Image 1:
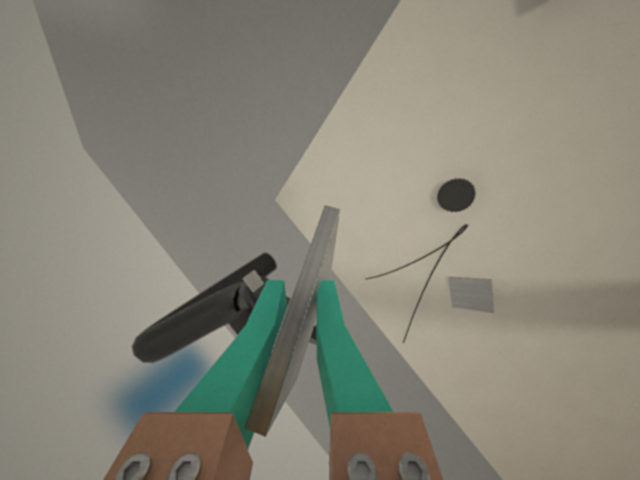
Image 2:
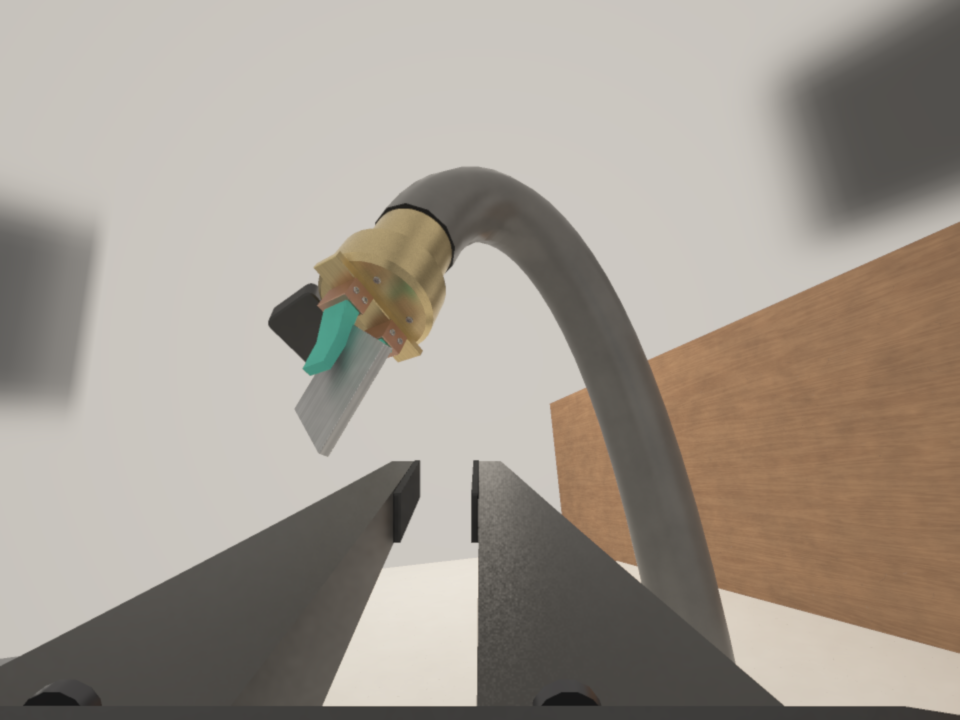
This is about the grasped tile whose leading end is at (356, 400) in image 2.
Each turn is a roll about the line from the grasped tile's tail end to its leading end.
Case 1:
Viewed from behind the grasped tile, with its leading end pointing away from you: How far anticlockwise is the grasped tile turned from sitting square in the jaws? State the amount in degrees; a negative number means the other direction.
-18
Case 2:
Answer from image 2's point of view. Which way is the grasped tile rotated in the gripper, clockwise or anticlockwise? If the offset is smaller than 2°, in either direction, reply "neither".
anticlockwise
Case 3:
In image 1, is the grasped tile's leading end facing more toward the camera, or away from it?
away
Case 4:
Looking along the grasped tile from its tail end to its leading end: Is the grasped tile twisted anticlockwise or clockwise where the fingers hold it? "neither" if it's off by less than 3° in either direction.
clockwise
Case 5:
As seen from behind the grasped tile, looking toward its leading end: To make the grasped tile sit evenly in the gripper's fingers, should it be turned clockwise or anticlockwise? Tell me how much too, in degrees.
anticlockwise, 18°
